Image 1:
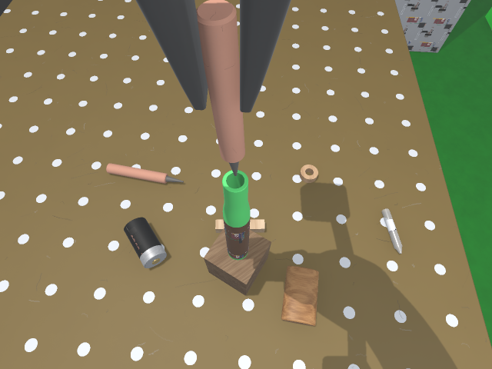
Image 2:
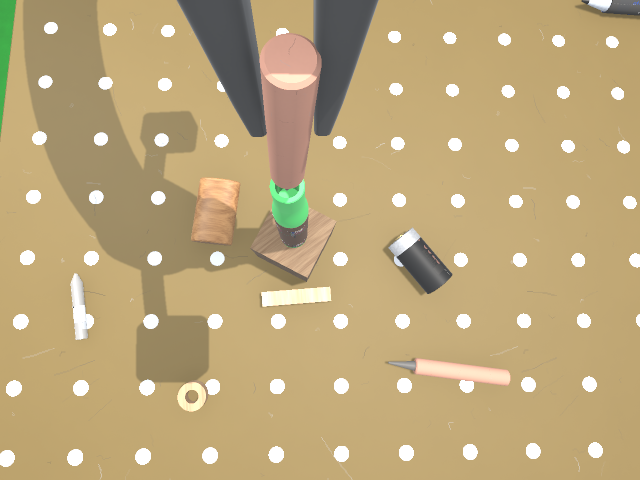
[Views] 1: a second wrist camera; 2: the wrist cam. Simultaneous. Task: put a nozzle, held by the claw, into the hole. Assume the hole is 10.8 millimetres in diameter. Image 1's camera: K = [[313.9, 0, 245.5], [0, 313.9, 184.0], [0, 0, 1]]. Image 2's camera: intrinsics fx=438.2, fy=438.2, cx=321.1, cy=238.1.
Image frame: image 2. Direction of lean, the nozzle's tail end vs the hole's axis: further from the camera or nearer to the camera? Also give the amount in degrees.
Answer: 0.1° further
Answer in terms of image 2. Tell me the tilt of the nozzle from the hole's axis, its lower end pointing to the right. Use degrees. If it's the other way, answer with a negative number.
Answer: -2.6
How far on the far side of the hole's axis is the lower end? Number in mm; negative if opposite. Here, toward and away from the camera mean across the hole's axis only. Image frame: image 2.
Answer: -2
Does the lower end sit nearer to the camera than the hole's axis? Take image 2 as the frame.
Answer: Yes
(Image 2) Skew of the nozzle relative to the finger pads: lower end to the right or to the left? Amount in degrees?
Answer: 3.5° left
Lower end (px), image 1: [235, 175]
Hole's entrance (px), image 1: [235, 180]
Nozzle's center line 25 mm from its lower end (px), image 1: [232, 149]
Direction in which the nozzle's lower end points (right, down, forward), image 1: [0.03, 0.49, 0.87]
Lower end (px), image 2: [287, 188]
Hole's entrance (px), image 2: [287, 186]
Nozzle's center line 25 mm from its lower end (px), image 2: [287, 170]
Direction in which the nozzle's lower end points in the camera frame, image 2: [-0.09, 0.16, 0.98]
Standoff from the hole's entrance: 3 mm
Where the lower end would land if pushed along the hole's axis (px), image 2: [287, 190]
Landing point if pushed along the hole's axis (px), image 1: [235, 177]
